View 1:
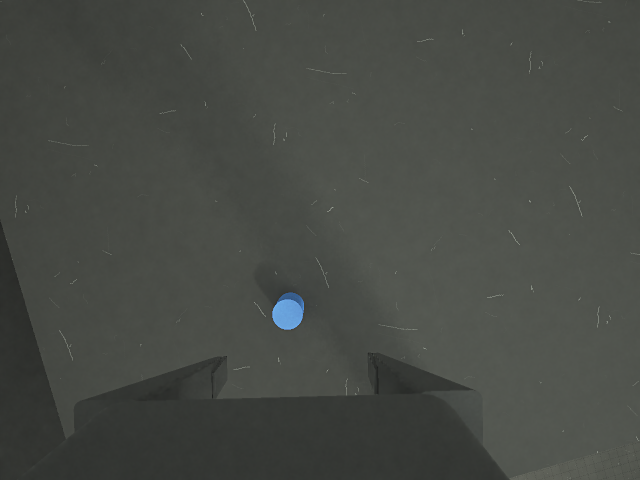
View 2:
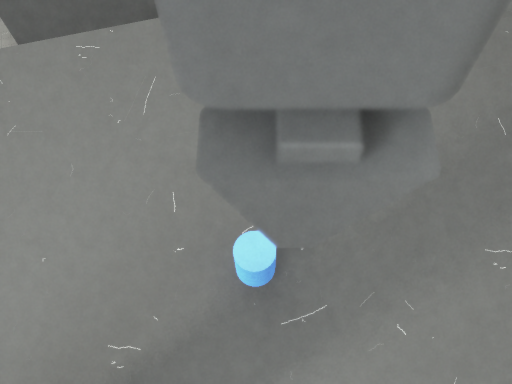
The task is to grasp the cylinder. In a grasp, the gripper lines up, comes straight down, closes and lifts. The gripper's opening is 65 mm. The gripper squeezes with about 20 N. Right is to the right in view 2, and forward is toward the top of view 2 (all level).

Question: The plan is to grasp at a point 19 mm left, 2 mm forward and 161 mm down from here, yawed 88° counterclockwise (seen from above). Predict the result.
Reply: The fingers miss it, and close on air.
